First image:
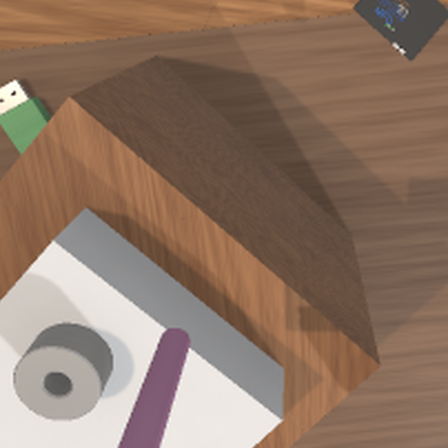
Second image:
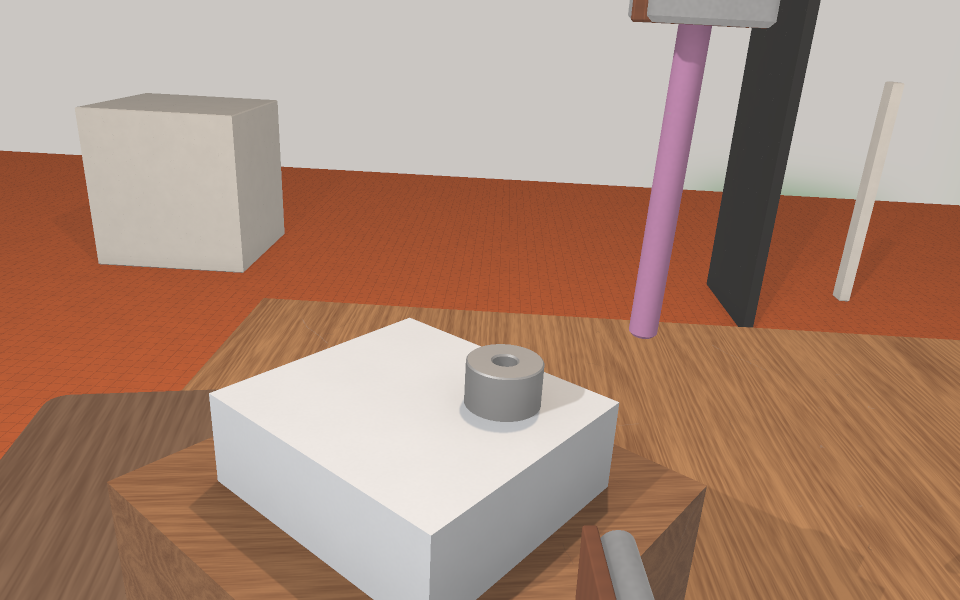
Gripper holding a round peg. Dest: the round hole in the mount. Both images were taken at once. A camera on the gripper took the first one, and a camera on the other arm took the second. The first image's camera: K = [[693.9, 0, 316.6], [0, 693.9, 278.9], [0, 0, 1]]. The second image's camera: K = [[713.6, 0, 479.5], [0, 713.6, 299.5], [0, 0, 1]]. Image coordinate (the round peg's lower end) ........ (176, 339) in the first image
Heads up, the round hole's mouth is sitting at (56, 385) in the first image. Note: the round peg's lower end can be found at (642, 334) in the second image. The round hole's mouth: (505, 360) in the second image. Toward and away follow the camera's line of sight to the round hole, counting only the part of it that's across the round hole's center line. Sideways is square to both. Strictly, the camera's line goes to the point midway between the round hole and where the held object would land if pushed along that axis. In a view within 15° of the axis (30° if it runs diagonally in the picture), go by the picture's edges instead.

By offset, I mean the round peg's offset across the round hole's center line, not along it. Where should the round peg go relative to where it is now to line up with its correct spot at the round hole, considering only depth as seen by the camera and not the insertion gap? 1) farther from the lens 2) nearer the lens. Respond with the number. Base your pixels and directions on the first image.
1
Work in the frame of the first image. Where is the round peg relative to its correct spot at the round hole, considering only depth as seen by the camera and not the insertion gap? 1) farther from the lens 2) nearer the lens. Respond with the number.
2
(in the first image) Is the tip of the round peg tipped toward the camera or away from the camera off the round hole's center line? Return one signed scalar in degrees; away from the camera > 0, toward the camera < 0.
1
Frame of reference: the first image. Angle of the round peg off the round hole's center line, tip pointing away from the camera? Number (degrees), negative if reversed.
1
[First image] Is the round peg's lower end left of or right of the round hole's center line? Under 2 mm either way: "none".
Right
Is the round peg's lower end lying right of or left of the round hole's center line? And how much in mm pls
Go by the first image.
Right, 17.8 mm
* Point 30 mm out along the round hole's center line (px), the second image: (513, 248)
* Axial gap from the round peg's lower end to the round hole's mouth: 22.7 mm
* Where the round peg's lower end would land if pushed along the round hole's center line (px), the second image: (628, 430)
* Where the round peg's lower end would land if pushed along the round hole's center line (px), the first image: (192, 291)
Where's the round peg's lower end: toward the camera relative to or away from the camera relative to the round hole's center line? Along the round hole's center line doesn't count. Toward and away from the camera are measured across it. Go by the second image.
Toward
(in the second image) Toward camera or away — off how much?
27.1 mm toward the camera.
